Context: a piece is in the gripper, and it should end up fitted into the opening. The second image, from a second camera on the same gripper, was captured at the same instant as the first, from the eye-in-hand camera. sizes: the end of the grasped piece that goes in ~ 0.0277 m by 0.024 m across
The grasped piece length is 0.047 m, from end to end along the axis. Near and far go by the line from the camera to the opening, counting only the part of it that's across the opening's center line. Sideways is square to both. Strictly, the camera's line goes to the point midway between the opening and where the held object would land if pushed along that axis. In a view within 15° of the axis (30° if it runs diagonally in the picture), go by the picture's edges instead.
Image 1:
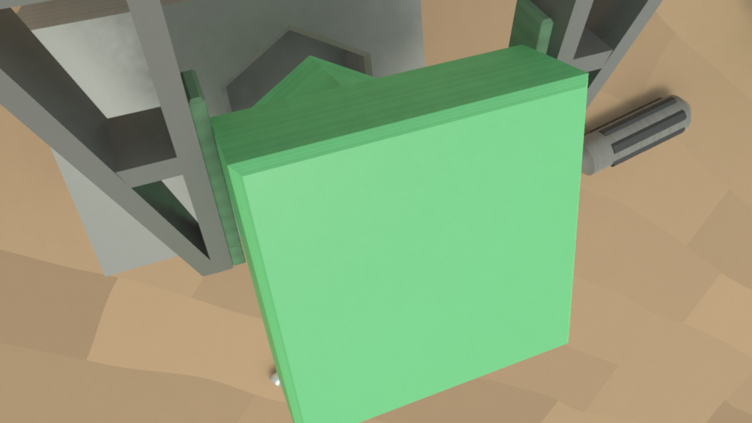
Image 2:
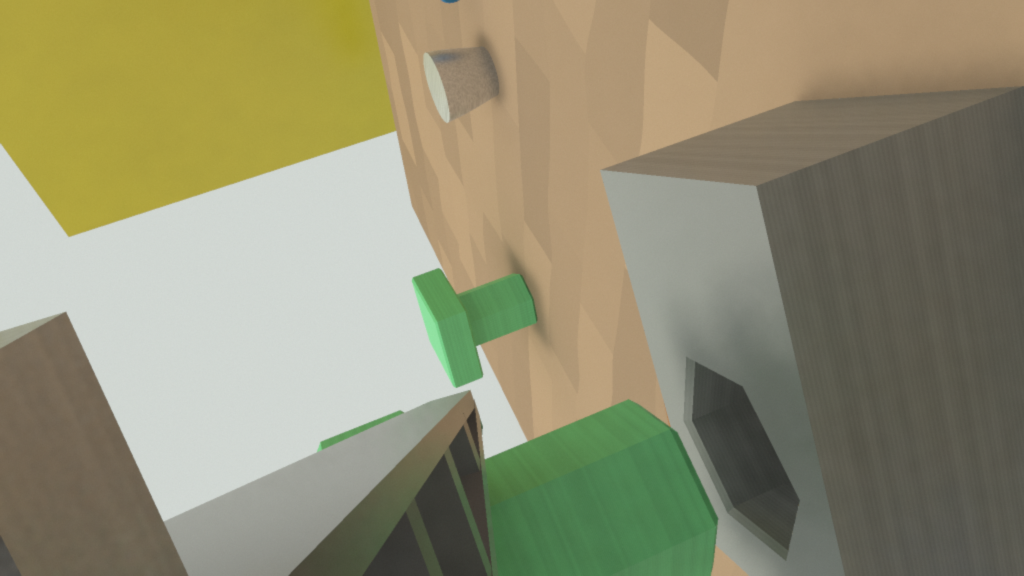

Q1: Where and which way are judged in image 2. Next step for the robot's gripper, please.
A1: It's lined up and straight, so slide it straight in.
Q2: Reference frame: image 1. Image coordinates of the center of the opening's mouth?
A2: [305, 111]
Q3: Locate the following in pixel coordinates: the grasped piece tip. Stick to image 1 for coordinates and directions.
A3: [320, 130]
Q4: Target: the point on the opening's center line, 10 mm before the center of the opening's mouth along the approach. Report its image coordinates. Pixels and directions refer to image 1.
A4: [319, 129]
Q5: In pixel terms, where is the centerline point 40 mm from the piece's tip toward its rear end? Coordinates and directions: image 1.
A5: [411, 244]
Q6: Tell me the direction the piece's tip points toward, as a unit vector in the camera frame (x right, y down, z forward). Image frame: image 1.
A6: [-0.35, -0.46, 0.82]
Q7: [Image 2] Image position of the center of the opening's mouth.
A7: [734, 455]
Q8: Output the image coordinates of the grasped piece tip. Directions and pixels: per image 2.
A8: [675, 482]
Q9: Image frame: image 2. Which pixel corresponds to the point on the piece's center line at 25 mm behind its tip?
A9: [521, 551]
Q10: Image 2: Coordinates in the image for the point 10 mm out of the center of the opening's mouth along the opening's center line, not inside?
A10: [676, 481]
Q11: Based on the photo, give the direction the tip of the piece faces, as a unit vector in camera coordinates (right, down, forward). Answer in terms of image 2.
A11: [0.92, -0.34, 0.20]
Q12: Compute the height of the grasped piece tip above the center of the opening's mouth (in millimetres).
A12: 10.1 mm
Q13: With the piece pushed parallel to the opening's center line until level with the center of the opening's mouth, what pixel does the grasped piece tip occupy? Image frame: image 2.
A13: [734, 455]
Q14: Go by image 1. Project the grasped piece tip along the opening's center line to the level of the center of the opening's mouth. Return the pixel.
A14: [305, 111]
